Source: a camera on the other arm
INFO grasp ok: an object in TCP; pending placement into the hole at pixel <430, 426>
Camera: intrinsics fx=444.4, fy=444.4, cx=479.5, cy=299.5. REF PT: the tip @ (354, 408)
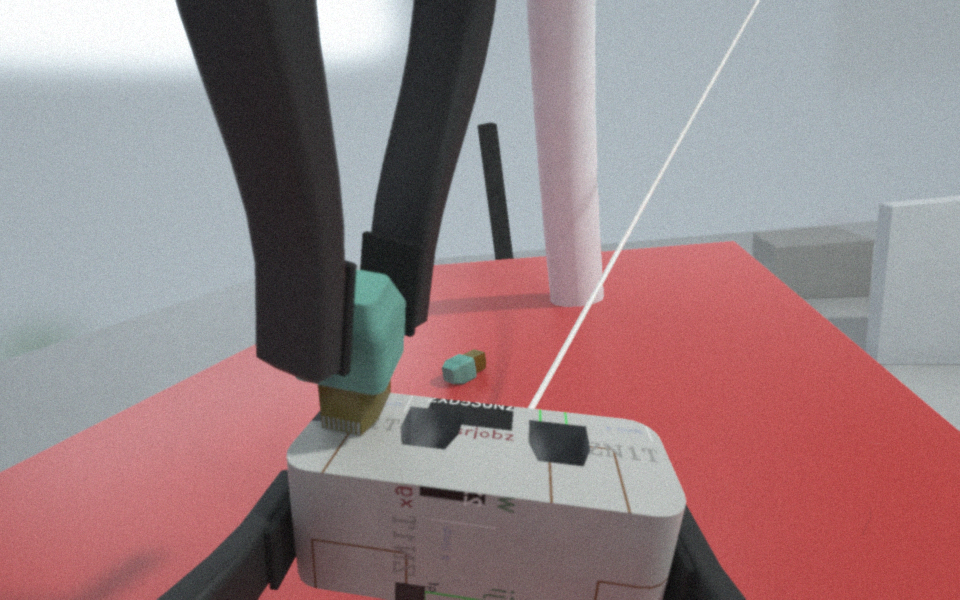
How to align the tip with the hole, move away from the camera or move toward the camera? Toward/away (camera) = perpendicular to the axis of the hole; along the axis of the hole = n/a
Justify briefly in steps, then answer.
Tip at (354, 408), hole at (430, 426)
Gap along the axis ≈ 2.1 mm
Pushed straight in, it lands at (354, 417)
Its miss has a component of 14.5 px away from the camera
Scale that way ≈ 2.57 px/mm
Offset = 14.5 / 2.57 = 5.6 mm
Answer: Toward
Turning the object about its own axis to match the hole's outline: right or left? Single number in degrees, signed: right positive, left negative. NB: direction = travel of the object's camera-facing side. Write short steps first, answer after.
Across its tip, its midline runs from (327, 403) to (381, 414)
Matched to the hole, that would run from (327, 403) to (381, 414)
So it's rolled about 0°
Answer: 0
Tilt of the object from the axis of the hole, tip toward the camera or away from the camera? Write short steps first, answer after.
If it were straight, the object would be seen about 58° from end-on
It's seen about 44° from end-on
Its back end leans 58 - 44 = 14° toward the camera, so its tip points away from the camera
Answer: Away
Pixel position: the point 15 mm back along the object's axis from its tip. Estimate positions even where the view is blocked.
(351, 357)
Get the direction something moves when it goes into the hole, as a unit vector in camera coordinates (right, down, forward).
[-0.05, 0.95, 0.31]
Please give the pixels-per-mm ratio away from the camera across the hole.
2.7
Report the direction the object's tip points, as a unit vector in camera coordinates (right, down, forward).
[-0.12, 0.84, 0.53]
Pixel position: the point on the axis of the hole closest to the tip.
(431, 418)
